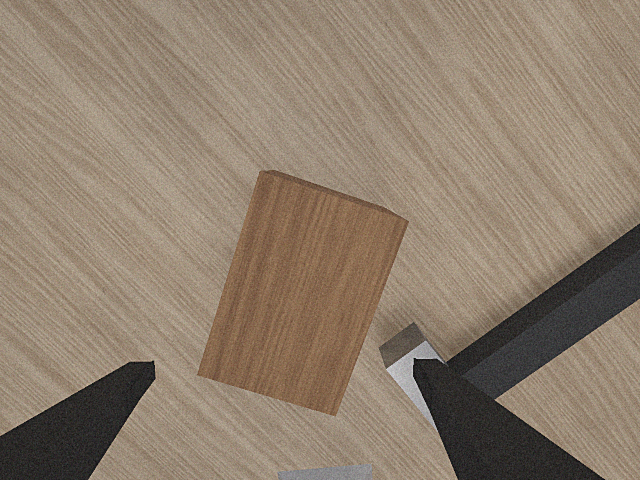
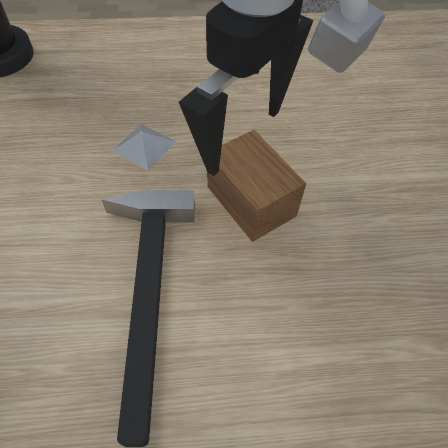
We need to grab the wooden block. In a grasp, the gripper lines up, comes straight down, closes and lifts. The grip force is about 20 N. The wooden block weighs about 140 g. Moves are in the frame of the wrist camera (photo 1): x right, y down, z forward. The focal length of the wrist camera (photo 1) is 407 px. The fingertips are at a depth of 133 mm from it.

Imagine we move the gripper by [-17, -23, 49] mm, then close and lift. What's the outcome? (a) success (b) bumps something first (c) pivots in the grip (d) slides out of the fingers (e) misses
b

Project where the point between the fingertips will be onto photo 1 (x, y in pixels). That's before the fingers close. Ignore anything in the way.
[255, 281]

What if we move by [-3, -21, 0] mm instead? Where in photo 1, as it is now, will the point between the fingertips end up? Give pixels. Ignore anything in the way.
[275, 304]

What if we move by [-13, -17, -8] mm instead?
[240, 319]
